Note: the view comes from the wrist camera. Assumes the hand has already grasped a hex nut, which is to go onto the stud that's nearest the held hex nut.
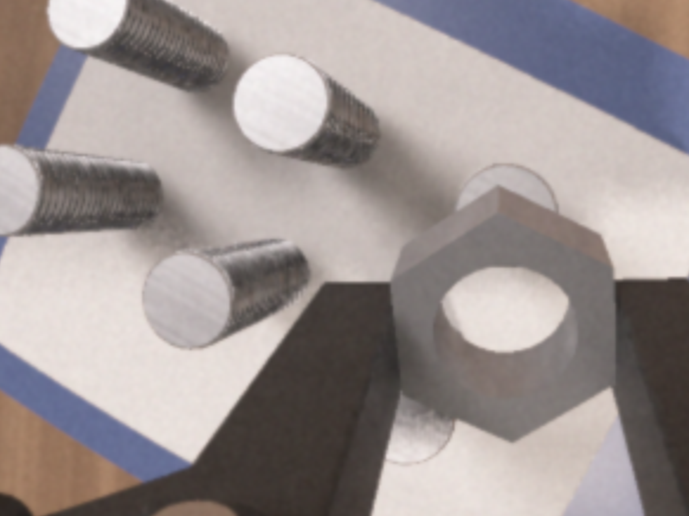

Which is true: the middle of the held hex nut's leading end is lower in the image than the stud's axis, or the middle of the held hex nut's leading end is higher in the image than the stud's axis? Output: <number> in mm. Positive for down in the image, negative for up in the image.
7.5
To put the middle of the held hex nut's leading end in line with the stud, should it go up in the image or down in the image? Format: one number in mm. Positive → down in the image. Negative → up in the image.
-7.5
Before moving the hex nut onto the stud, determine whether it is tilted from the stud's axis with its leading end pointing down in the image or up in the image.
Up
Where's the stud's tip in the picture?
x=505, y=215
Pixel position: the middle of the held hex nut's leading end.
x=505, y=293
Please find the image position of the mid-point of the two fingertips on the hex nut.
x=506, y=330
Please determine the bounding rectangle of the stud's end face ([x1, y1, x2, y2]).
[453, 163, 557, 267]
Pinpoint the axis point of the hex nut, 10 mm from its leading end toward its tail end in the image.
x=505, y=333
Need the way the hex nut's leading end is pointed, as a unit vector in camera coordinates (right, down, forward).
[0.03, -0.22, 0.98]
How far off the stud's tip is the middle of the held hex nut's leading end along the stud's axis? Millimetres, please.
Hard to tell when looking along the axis: roughly 3 to 14 mm. A side view would help.
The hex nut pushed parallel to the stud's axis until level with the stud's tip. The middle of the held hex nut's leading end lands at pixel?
x=504, y=283
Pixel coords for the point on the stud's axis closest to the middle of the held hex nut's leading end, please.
x=506, y=216
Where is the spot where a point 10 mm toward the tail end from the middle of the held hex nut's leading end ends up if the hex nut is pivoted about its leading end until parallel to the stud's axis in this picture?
x=506, y=305
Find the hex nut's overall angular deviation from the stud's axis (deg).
15°
